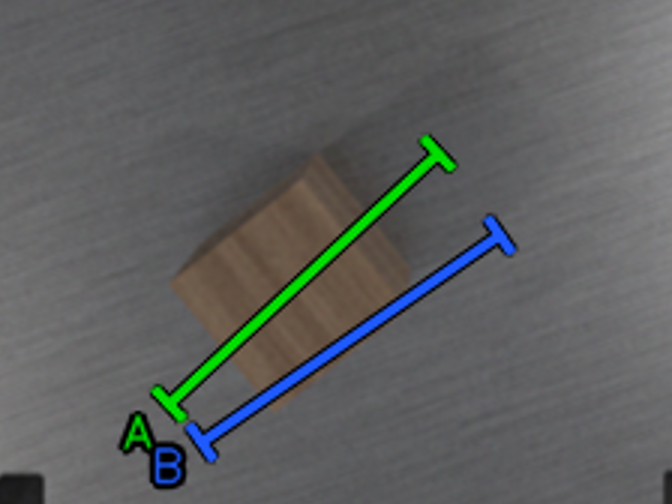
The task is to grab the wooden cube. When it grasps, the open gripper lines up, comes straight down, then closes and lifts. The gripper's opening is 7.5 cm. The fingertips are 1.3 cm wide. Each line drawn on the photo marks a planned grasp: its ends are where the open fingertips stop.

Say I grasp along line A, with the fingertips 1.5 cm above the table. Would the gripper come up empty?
No.
